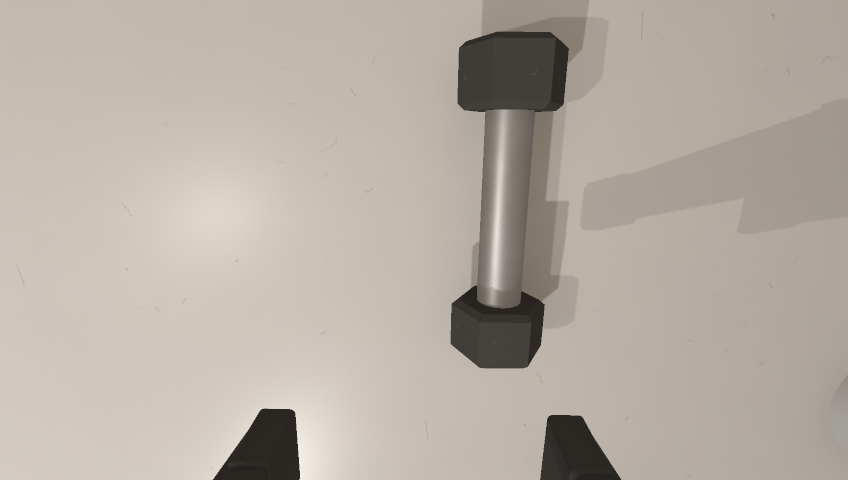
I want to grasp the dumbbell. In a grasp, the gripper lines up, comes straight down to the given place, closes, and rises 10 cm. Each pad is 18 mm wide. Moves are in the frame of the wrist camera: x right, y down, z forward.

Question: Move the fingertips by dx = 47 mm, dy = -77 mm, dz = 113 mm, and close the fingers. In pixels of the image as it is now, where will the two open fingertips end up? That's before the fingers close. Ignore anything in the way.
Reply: [453, 190] and [568, 192]

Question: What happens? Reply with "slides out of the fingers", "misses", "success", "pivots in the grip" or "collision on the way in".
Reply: success

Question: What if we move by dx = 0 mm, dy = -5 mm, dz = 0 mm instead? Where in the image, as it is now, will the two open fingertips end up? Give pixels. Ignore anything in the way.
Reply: [298, 422] and [542, 428]

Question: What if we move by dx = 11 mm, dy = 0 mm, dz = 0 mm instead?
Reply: [343, 444] and [588, 450]

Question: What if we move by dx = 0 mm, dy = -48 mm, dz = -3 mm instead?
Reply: [294, 250] and [547, 256]

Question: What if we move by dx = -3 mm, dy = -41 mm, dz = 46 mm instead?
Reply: [329, 265] and [496, 268]

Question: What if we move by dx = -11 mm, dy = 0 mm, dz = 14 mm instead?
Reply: [272, 419] and [487, 424]
